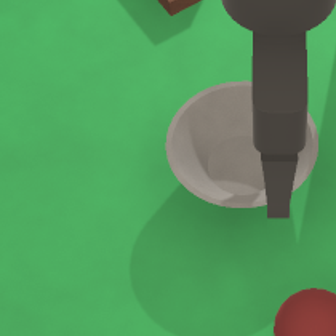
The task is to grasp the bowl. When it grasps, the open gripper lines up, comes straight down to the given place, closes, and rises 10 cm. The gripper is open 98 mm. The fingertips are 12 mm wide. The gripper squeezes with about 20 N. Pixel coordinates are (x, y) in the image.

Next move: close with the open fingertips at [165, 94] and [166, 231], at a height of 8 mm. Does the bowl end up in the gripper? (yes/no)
no
